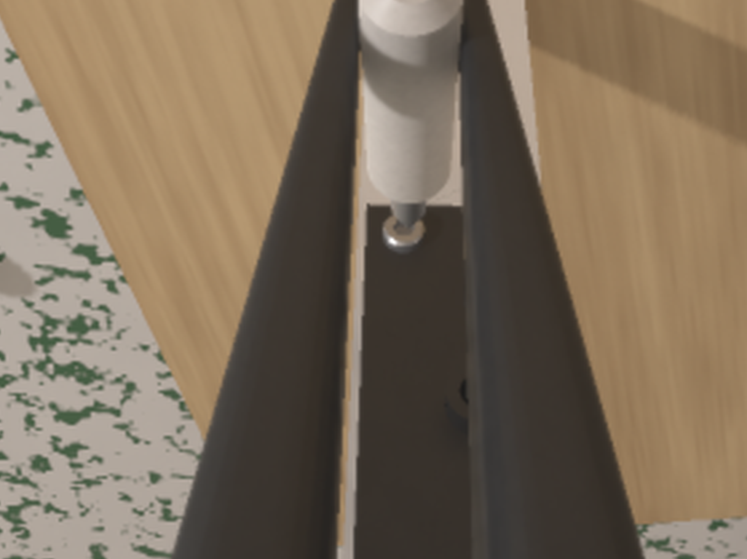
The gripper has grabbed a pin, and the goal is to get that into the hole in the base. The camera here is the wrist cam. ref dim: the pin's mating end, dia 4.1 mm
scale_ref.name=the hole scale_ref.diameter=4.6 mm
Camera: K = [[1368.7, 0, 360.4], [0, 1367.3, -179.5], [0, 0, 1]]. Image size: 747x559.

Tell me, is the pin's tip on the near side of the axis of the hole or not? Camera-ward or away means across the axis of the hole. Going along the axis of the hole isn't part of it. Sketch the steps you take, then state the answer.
Tip at (408, 225), hole at (477, 391)
Gap along the axis ≈ 22.3 mm
Pushed straight in, it lands at (408, 335)
Its miss has a component of 51.5 px to the far side
Scale that way ≈ 7.04 px/mm
Offset = 51.5 / 7.04 = 7.3 mm
=> No

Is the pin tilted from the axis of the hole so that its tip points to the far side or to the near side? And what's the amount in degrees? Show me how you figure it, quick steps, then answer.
If it were straight, the pin would be seen about 38° from end-on
It's seen about 21° from end-on
Its tail end leans 38 - 21 = 17° to the near side, so its tip points to the far side
=> Far side, 17°
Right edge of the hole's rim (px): (496, 392)
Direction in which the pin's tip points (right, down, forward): [0.02, 0.61, 0.79]
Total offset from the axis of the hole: 11.7 mm
